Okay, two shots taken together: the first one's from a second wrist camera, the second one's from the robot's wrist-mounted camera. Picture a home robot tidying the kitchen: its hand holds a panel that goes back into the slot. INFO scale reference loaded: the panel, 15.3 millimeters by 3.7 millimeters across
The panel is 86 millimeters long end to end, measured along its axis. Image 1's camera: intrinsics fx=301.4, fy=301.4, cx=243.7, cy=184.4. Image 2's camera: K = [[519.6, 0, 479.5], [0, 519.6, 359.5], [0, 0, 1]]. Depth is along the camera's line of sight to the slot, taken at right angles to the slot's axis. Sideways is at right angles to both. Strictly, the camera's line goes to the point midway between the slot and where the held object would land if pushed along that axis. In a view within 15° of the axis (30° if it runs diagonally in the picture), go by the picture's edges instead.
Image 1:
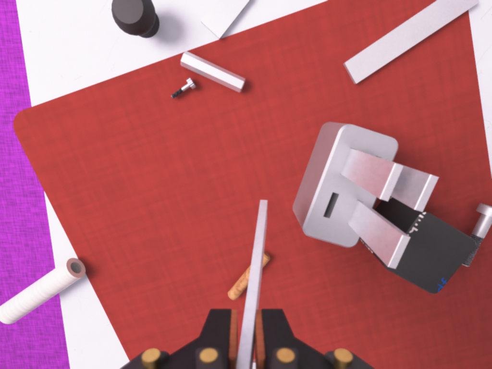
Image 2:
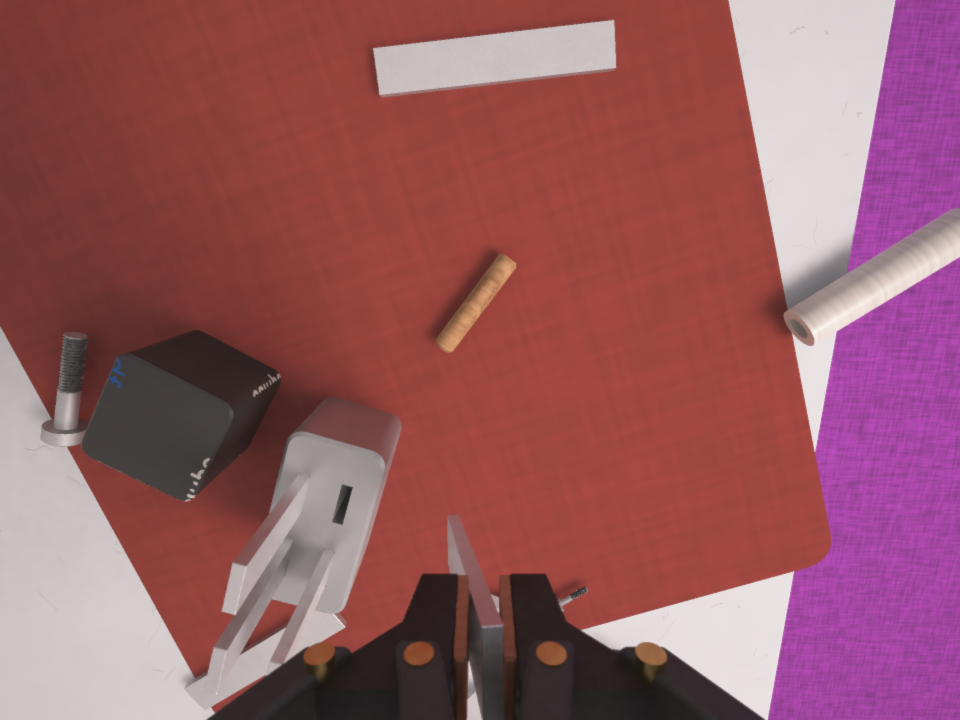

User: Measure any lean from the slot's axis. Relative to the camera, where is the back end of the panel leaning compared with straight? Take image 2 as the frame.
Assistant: Toward the camera

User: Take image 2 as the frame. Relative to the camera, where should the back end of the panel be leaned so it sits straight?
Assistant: Away from the camera

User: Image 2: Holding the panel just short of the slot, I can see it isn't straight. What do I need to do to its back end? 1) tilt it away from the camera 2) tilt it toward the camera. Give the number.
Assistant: 1

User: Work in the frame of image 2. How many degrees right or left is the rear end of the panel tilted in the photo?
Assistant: 2° right.

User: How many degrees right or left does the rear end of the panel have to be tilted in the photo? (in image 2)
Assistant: 2° left.

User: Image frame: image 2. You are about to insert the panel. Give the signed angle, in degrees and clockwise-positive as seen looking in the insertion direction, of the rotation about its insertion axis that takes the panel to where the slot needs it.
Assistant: +17°

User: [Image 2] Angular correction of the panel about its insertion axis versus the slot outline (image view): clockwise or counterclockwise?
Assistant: clockwise

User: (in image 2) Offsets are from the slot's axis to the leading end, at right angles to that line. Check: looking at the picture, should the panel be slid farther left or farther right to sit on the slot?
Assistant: Farther left

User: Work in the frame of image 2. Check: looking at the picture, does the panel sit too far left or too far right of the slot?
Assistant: Too far right

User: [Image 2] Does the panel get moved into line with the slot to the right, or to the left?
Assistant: left
